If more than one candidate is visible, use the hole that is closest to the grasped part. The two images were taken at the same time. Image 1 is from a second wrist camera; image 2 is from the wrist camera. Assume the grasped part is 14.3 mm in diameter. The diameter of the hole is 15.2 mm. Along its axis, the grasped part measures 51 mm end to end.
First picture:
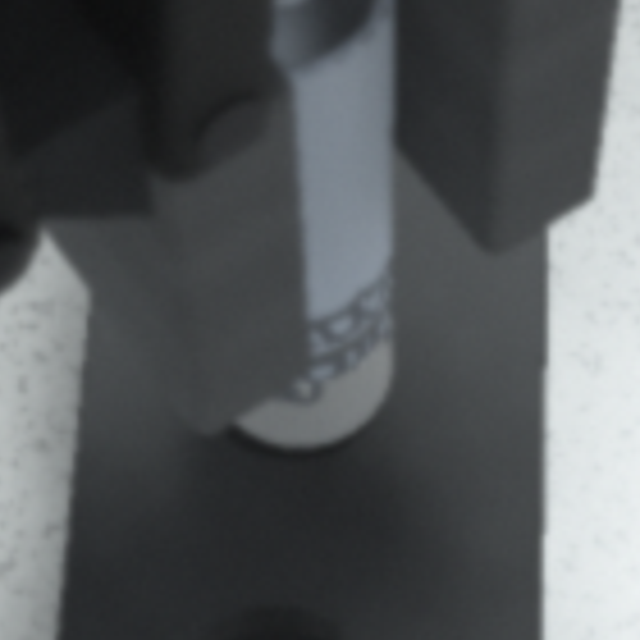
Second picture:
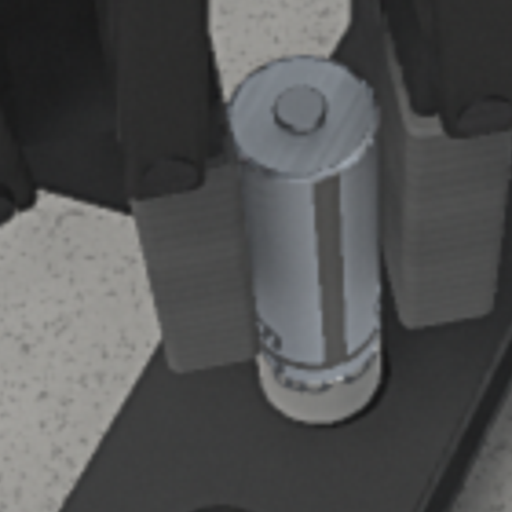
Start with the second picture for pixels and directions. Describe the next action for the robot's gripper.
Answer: Move the grasped part 1 mm right. Then push it straight in.
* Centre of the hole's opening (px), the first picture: (293, 375)
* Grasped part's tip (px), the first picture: (302, 369)
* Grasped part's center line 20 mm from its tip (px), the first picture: (293, 238)
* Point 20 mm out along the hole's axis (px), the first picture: (283, 245)
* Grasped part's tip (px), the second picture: (319, 370)
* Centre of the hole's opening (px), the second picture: (326, 370)
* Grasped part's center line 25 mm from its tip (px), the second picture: (311, 259)
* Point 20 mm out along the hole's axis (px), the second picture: (322, 283)
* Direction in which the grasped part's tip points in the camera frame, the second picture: [0.08, 0.41, 0.91]
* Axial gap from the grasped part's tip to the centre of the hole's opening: 0 mm
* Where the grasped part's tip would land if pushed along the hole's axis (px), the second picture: (320, 371)
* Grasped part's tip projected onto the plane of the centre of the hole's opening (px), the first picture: (302, 371)
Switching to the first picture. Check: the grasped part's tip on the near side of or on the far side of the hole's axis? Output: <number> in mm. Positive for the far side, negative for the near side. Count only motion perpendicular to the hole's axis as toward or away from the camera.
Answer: 0
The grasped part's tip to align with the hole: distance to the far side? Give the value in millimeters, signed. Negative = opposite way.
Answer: 0
